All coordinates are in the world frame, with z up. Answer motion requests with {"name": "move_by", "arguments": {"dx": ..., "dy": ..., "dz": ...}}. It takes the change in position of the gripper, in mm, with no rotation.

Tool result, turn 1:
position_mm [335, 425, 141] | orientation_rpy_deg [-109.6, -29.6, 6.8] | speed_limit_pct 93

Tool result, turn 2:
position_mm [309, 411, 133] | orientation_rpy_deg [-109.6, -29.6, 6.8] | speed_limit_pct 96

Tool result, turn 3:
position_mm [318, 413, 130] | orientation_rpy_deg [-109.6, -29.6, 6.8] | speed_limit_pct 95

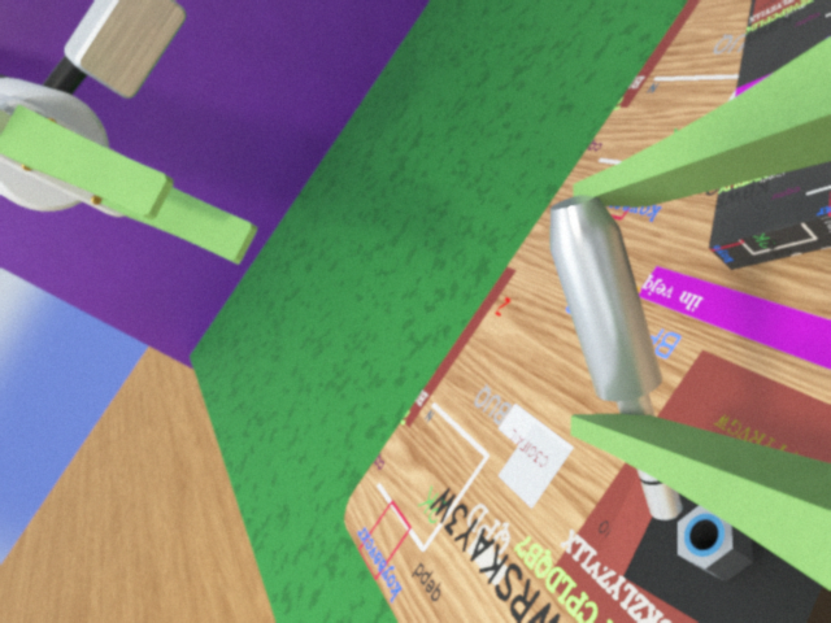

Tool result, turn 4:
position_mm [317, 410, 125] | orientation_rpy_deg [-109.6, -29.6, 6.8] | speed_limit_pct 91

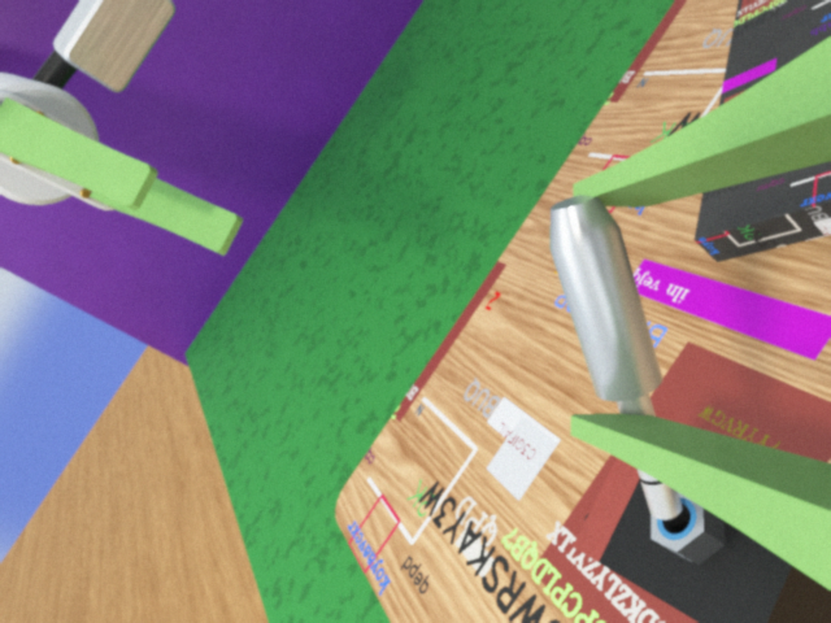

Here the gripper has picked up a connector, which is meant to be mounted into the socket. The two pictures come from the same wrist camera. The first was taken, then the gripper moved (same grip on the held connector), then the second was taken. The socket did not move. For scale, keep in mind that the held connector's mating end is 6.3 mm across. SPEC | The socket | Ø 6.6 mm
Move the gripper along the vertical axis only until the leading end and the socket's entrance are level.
{"name": "move_by", "arguments": {"dx": 0, "dy": 0, "dz": -2}}
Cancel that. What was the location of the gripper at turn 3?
[318, 413, 130]
